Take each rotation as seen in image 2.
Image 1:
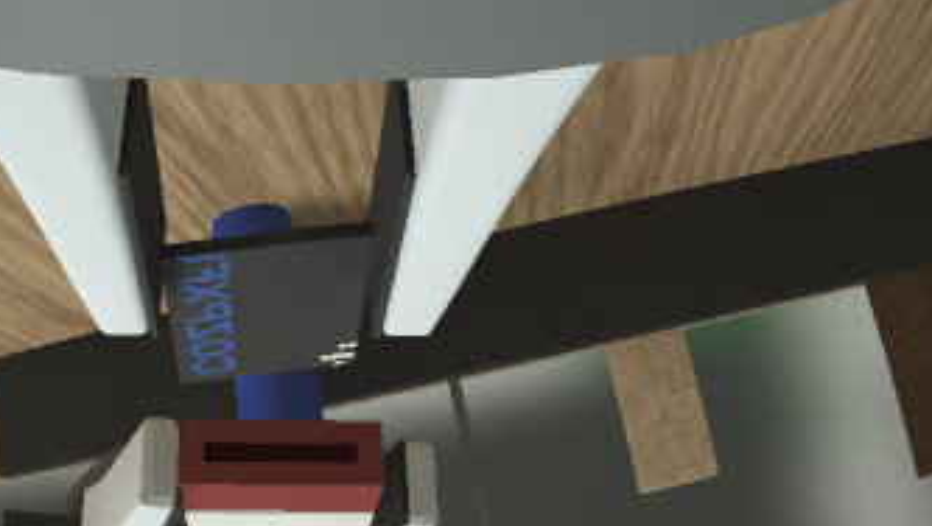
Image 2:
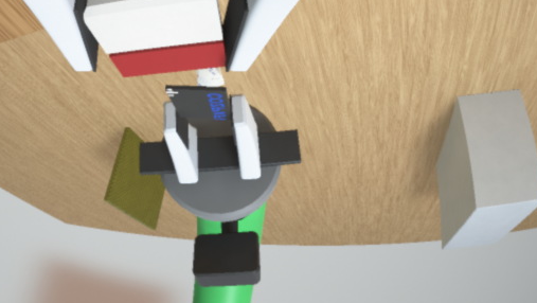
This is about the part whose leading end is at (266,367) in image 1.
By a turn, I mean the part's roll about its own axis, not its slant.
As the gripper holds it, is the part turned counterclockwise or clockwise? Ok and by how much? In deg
clockwise, 8 deg
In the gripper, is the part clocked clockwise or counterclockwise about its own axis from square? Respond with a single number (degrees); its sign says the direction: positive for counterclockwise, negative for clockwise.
-8
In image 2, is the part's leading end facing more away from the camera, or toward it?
toward
